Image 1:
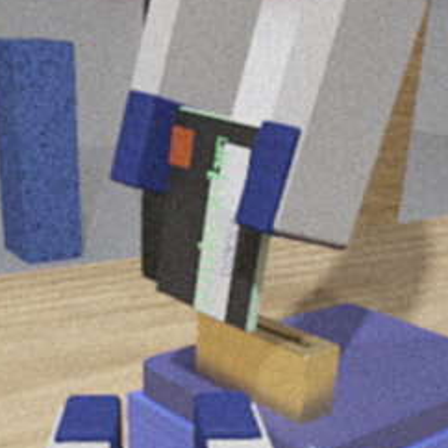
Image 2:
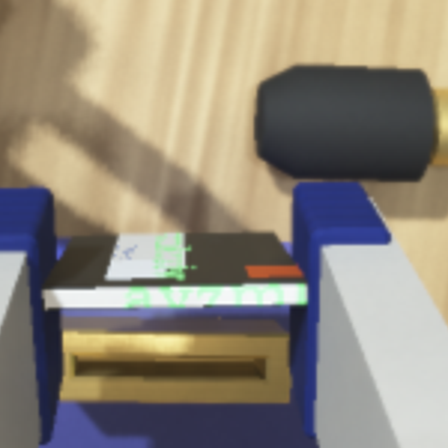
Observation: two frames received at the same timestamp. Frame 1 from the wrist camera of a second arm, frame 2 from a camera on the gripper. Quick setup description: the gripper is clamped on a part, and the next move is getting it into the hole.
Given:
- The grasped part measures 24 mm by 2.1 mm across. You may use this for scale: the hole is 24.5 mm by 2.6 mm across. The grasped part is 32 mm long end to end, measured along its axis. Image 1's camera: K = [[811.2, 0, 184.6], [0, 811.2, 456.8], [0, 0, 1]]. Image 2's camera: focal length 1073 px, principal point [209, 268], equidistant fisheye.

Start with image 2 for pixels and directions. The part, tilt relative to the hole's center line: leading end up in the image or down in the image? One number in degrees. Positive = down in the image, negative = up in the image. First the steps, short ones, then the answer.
Leading end at [173, 241]
30 mm back along its center line: [174, 292]
If it were straight, that would be at [191, 262]
The difference has a component of 29.5 px down in the image
At about 10.9 px/mm, that's 29.5 / 10.9 = 2.7 mm
Its tail end leans asin(2.7 / 30) = 5° that way, so its leading end points up in the image
=> -5
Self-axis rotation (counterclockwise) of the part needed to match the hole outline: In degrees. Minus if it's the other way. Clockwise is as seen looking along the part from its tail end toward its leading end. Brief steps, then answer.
Across its leading end, its midline runs from [73, 244] to [274, 240]
Matched to the hole, that would run from [73, 239] to [274, 244]
So it's rolled about 3° counterclockwise
=> -3
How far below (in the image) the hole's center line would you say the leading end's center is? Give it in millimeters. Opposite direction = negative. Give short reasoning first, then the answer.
Leading end at [173, 241], hole at [170, 368]
Gap along the axis ≈ 6.7 mm
Pushed straight in, it lands at [171, 238]
Its miss has a component of 129.7 px up in the image
Scale that way ≈ 7.89 px/mm
Offset = 129.7 / 7.89 = 16.4 mm
=> -16.4
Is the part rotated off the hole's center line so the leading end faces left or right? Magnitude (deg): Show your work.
Leading end at [173, 241]
30 mm back along its center line: [174, 292]
If it were straight, that would be at [191, 262]
The difference has a component of 16.3 px left
At about 10.93 px/mm, that's 16.3 / 10.93 = 1.5 mm
Its tail end leans asin(1.5 / 30) = 3° that way, so its leading end points right
=> right, 3°
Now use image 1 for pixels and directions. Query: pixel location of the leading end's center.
[202, 310]
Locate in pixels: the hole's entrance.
[265, 326]
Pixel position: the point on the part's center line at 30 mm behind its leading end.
[227, 132]
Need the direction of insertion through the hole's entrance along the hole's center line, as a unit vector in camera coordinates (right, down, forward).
[-0.02, 0.87, 0.49]
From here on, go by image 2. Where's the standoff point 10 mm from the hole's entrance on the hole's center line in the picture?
[174, 383]
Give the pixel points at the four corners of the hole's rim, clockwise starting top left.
[74, 356], [266, 359], [265, 379], [73, 376]
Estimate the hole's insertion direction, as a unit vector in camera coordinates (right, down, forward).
[-0.09, -0.09, 0.99]
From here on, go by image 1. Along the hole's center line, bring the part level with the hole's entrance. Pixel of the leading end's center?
[201, 345]
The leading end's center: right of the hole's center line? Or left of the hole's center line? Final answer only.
left
